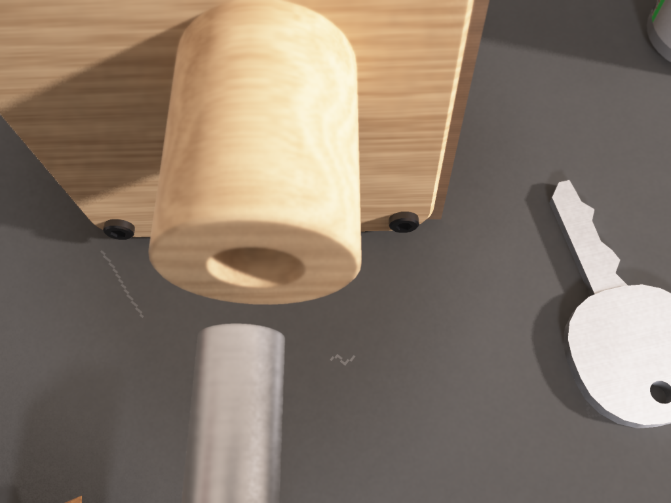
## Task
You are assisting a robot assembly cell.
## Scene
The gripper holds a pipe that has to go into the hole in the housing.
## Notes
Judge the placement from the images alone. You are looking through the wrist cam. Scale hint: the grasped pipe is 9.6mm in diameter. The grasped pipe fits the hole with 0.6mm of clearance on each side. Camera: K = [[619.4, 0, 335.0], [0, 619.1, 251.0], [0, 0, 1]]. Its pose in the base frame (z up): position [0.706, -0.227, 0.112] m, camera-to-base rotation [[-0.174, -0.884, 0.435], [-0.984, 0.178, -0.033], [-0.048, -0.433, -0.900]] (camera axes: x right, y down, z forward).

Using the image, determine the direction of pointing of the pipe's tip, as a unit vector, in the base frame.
[0.99, -0.17, 0.00]
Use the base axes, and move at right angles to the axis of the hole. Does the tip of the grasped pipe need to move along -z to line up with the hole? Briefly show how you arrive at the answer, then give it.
Move right ≈ 1.2 mm, along [-0.17, -0.97, -0.19]
Move farther from the camera ≈ -3.9 mm, along [0.03, 0.19, -0.98]
z: 1.2 × -0.19 + -3.9 × -0.98 = 3.6 mm
Answer: no
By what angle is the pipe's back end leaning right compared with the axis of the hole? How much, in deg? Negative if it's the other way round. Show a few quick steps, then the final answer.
Tip at (241, 338)
10 mm back along its center line: (235, 430)
If it were straight, that would be at (235, 430)
The difference has a component of 0.0 px right
At about 9.7 px/mm, that's 0.0 / 9.7 = 0.0 mm
Its back end leans asin(0.0 / 10) = 0° that way
Answer: 0
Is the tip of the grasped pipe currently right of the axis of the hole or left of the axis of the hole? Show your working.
Tip at (241, 338), hole at (256, 268)
Gap along the axis ≈ 6.8 mm
Pushed straight in, it lands at (245, 281)
Its miss has a component of 10.4 px left
Scale that way ≈ 8.9 px/mm
Offset = 10.4 / 8.9 = 1.2 mm
Answer: left
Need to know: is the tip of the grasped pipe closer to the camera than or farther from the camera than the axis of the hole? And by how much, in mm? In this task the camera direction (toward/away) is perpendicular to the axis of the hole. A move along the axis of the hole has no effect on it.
3.9 mm farther
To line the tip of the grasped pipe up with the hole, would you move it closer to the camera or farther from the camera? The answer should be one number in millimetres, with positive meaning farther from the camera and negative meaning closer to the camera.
-3.9
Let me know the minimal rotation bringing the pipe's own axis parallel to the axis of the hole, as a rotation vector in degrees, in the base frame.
[0, 0, 0]
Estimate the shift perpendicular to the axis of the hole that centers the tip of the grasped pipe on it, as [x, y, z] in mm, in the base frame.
[-0.3, -1.9, 3.6]
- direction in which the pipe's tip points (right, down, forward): [0.00, -0.90, 0.43]
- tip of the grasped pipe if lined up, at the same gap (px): (253, 327)
